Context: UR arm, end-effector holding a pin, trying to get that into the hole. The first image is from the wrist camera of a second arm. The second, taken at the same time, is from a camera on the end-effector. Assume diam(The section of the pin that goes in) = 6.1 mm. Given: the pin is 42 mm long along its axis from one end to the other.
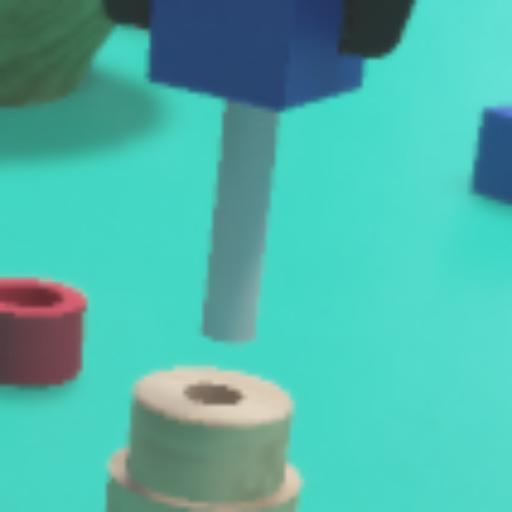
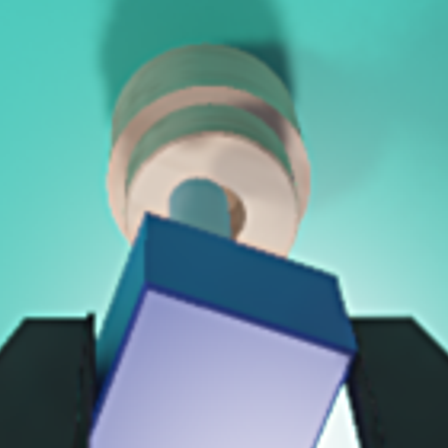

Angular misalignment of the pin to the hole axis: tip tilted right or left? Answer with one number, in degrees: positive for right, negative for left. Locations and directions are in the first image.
0
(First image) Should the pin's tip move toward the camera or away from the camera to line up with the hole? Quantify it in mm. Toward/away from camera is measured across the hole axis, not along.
Away, 5.1 mm
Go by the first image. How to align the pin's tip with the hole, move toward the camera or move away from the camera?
Away
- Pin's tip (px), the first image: (227,334)
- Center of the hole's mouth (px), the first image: (213,394)
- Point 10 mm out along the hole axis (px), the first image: (222,311)
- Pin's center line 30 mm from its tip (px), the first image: (257,65)
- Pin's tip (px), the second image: (197,205)
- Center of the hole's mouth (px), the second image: (212,216)
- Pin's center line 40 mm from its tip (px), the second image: (211,401)
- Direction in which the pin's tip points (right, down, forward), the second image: [-0.01, -0.21, 0.98]
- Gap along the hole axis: 9.1 mm
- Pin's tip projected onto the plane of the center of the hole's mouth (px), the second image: (195,173)
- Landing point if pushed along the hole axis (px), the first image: (219,410)
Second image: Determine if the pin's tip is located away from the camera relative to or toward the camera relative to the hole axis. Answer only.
Toward
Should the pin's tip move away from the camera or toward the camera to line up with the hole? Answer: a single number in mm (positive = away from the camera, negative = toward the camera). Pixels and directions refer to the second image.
5.0
